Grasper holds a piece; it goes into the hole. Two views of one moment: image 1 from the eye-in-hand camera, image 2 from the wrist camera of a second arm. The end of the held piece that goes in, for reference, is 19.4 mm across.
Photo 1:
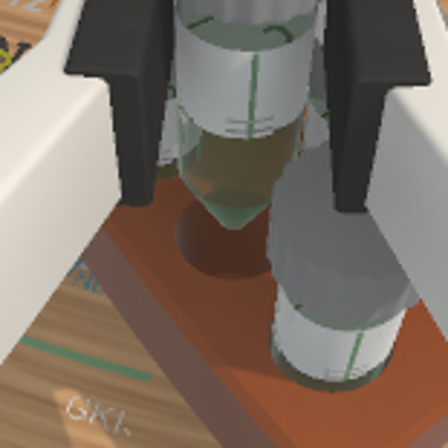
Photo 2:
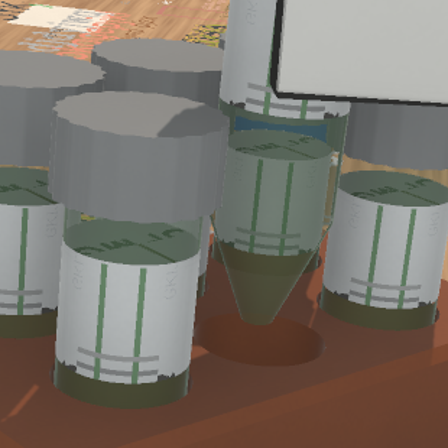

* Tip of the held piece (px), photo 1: [233, 219]
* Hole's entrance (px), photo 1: [233, 232]
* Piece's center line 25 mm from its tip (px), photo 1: [238, 132]
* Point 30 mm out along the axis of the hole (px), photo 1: [238, 126]
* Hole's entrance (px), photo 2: [259, 338]
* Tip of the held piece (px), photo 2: [256, 319]
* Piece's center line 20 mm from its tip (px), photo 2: [272, 197]
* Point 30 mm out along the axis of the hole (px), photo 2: [279, 155]
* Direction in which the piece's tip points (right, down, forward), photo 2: [-0.10, 0.94, 0.31]
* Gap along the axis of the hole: 3.3 mm
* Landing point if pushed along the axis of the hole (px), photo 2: [254, 338]
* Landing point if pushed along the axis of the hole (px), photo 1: [232, 229]
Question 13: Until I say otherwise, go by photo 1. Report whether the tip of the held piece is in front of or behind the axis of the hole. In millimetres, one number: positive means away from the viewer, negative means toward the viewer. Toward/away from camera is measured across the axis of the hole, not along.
0.8
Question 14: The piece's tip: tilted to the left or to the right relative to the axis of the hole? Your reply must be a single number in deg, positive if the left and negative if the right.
1
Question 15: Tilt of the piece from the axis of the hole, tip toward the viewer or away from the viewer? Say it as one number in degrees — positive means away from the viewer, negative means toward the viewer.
1
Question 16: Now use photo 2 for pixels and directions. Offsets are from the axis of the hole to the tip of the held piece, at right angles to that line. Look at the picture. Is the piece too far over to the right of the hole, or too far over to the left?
left
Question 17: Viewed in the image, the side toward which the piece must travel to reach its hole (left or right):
Right
